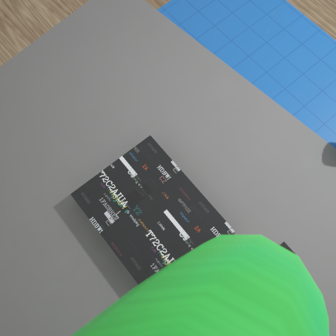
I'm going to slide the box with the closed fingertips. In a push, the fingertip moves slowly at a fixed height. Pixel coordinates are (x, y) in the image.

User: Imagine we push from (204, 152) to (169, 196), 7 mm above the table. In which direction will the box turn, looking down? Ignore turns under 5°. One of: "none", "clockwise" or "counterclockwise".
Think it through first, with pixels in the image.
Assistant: In the image, it goes mostly down.
The center of mass is at (152, 214).
The push's line passes through the center of mass.
Pushing down, through the center of mass, slides it with almost no turn.
Answer: none
